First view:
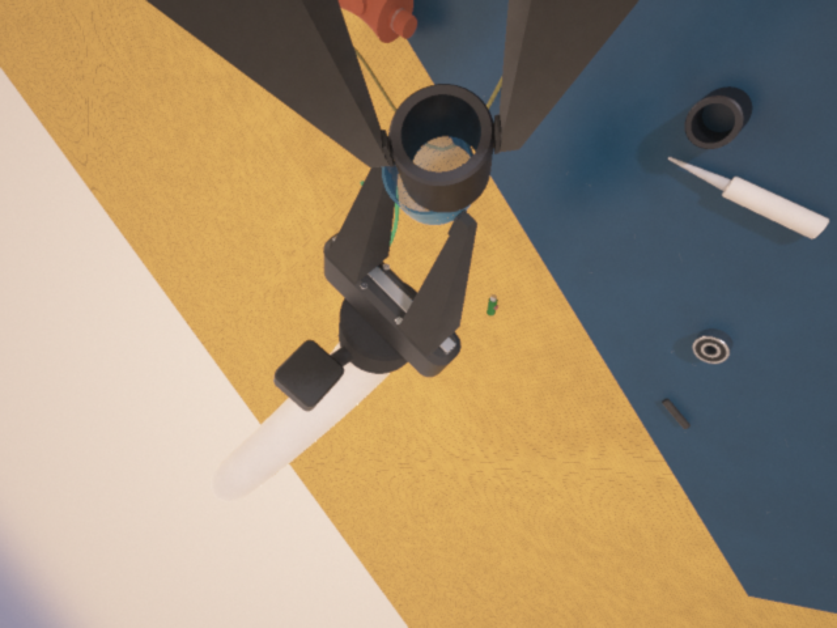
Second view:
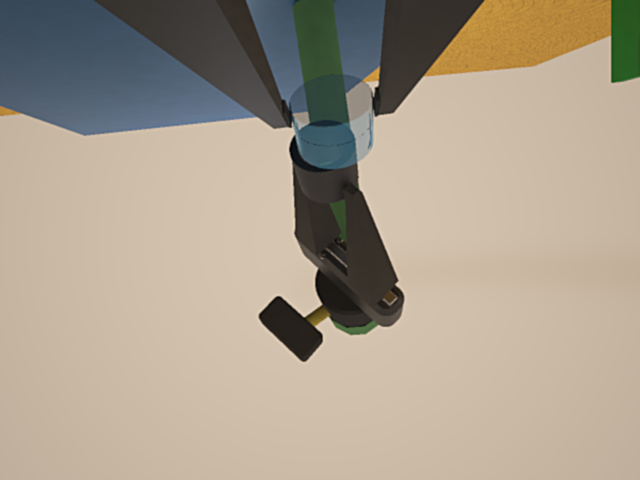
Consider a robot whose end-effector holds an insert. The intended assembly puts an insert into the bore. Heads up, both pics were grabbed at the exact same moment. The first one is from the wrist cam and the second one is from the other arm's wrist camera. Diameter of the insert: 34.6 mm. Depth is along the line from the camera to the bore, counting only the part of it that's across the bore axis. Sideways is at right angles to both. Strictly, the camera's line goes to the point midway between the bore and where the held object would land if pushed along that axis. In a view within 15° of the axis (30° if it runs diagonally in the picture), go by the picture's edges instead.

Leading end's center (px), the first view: (445, 169)
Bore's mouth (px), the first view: (427, 167)
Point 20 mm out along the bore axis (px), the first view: (418, 150)
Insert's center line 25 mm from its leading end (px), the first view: (441, 139)
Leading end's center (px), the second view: (322, 145)
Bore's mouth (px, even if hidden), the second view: (335, 141)
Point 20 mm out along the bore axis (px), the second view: (339, 170)
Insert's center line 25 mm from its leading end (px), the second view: (328, 174)
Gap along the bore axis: 4 mm
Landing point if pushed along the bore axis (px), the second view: (320, 138)
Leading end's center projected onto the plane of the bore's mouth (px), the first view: (446, 172)

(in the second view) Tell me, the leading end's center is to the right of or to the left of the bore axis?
Left

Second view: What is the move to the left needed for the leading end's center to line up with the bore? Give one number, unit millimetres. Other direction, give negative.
-7

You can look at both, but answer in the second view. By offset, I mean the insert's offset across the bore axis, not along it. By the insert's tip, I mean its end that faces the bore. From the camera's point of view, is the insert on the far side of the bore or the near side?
The far side

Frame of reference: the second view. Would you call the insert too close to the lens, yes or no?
No

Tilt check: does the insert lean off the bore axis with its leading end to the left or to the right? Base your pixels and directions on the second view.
Left

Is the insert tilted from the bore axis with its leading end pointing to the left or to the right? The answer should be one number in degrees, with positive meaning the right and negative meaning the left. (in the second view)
-1.8

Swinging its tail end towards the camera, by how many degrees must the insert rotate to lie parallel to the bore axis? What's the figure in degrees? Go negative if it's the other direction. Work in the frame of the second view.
6.8

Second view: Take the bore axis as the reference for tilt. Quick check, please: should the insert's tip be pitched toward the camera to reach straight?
No
